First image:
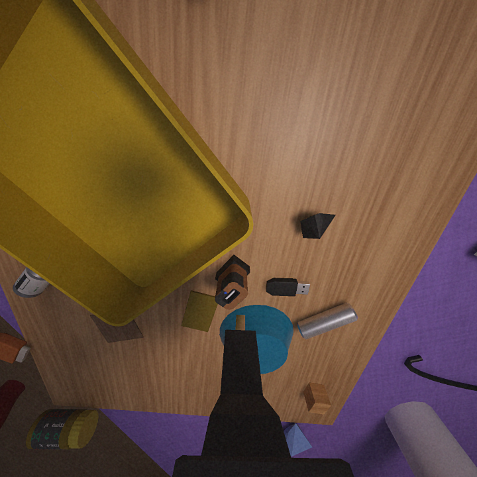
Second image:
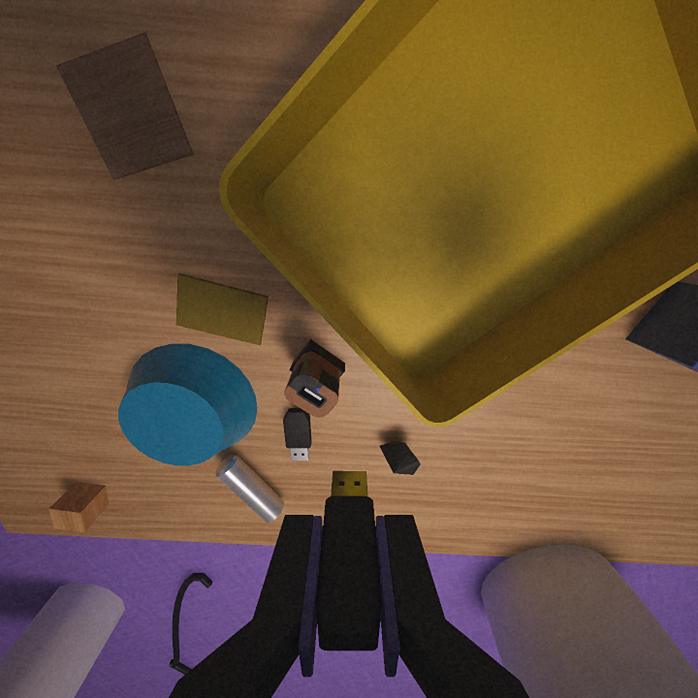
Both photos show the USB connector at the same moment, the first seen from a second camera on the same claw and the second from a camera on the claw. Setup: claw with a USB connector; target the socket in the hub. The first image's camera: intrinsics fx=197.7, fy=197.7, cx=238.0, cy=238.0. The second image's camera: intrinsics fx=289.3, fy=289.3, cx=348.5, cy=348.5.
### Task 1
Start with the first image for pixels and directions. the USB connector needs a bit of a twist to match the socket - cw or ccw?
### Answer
cw

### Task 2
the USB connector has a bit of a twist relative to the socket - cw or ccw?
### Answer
ccw

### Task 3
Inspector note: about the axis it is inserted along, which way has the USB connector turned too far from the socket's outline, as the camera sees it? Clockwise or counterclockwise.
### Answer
counterclockwise

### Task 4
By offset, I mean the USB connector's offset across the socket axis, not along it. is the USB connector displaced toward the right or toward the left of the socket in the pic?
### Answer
toward the right

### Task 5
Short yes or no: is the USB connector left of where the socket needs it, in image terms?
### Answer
No

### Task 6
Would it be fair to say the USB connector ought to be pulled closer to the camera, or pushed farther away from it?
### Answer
pushed

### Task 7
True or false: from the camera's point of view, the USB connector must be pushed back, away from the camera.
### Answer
True

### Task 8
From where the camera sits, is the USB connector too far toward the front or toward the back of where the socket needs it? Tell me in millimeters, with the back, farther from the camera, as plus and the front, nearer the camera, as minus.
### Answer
-18.1 mm
